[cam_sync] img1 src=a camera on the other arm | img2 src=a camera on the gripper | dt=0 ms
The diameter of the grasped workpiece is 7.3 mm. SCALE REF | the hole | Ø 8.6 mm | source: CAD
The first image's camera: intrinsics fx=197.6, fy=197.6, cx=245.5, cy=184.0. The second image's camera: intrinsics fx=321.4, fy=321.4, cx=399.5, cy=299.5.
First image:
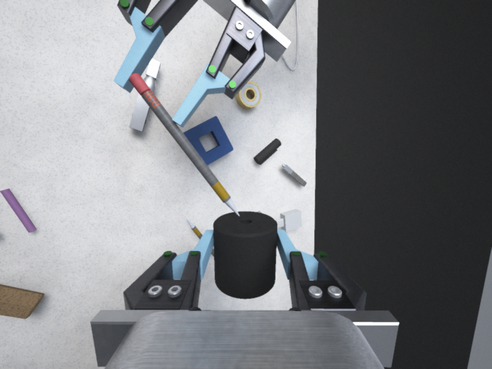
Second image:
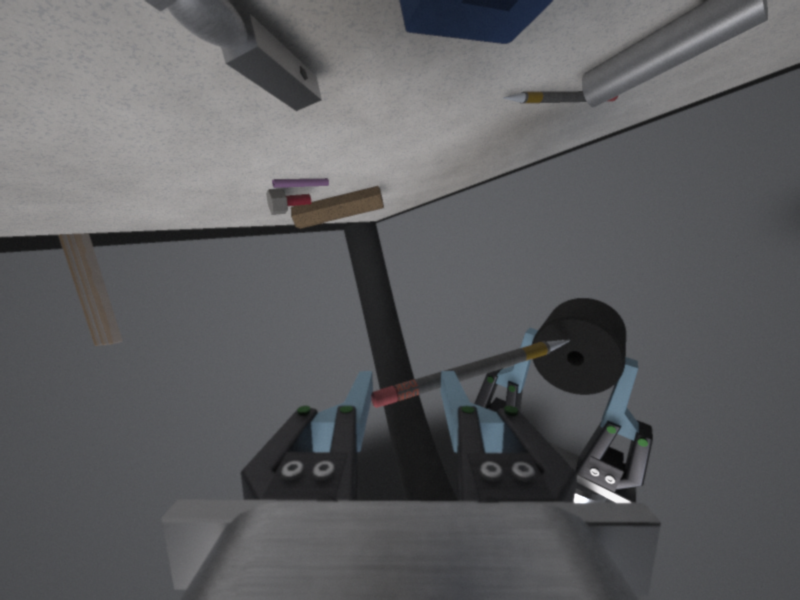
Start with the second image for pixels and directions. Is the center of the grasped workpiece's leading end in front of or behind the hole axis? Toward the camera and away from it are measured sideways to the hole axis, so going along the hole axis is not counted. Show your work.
The second image: leading end at (569, 340), hole at (575, 358)
The first image: leading end at (239, 216), hole at (246, 221)
Let g be the gap along the axis, d the offset away from the second image's camera, and s the offset to the right in the second image
s ≈ -6.0 mm
In the second image it looks -8.5 mm out along the axis: 0.4 g + 0.92 d + 0.03 s = -8.5
In the first image it looks 3.9 mm out along the axis: 0.93 g - 0.37 d - 0.02 s = 3.9
Solving: g = 0.4 mm, d = -9.2 mm
So: in front
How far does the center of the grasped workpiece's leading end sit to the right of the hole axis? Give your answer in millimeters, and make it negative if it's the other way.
-6.0
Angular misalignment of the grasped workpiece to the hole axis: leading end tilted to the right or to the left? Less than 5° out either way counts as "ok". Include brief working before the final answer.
Leading end at (569, 340)
50 mm back along its center line: (496, 362)
If it were straight, that would be at (552, 377)
The difference has a component of 60.3 px to the left
At about 2.25 px/mm, that's 60.3 / 2.25 = 26.8 mm
Its tail end leans asin(26.8 / 50) = 32° that way, so its leading end points to the right
So: right
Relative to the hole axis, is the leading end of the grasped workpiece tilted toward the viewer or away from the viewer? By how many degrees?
toward, 13°
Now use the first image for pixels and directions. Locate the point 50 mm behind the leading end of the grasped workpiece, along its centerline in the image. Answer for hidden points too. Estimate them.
(200, 165)
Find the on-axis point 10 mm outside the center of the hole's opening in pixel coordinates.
(246, 208)
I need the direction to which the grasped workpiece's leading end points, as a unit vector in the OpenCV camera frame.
[0.54, 0.78, 0.32]
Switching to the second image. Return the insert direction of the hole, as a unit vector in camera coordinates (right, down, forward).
[0.57, -0.23, 0.79]
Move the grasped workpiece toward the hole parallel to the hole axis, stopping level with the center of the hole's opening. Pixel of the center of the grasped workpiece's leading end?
(569, 340)
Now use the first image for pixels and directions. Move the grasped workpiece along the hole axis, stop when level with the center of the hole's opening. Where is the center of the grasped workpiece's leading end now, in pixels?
(239, 216)
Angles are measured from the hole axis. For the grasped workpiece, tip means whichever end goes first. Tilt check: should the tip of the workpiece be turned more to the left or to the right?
left
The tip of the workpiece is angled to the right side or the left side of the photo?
It is angled to the right side.
